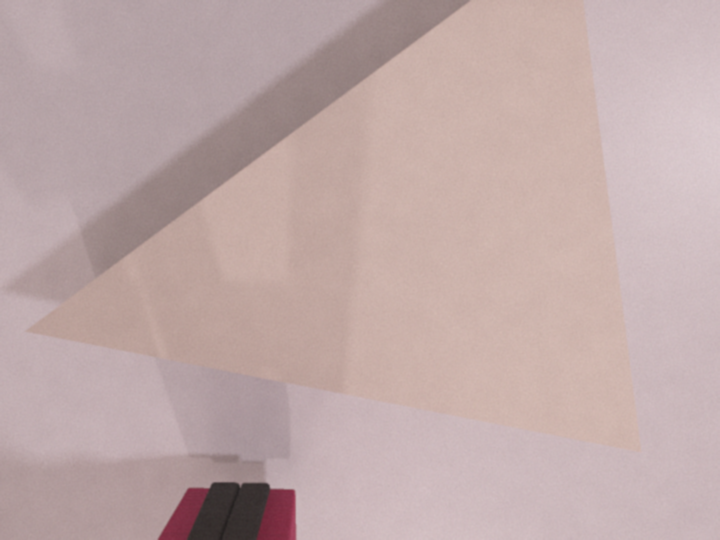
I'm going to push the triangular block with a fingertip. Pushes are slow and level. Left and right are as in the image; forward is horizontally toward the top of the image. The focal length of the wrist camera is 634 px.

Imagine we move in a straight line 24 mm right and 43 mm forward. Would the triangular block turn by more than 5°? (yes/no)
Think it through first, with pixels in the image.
The push goes from (242, 516) to (371, 300).
In the image, it goes mostly up.
The center of mass is at (403, 237).
The push's line passes through the center of mass.
Pushing up, through the center of mass, slides it with almost no turn.
Answer: no

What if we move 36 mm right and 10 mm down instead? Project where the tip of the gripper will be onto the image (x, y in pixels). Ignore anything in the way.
(426, 488)

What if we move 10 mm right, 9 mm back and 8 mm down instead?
(298, 532)
